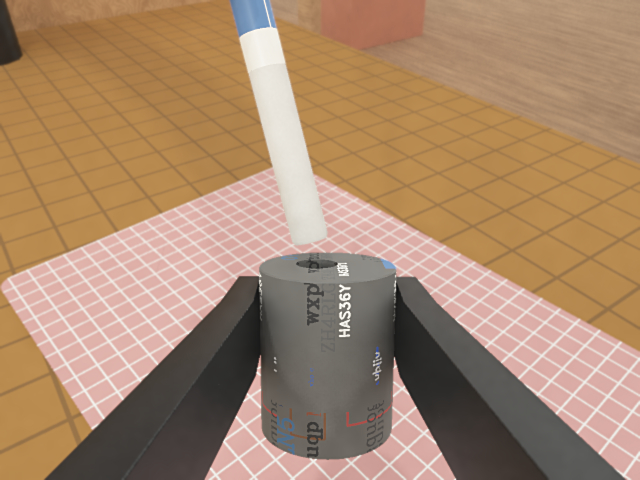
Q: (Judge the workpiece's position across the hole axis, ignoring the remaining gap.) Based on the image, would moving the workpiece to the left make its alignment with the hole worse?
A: Yes
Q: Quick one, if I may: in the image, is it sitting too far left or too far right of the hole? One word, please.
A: left
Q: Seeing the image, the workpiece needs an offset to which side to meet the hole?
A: The right
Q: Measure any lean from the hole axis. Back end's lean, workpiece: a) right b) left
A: b
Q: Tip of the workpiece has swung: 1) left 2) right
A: 2
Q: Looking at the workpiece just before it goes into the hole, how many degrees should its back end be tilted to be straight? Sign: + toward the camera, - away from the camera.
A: +3°
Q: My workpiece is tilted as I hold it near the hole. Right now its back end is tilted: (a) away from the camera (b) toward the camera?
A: a
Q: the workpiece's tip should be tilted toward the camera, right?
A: no
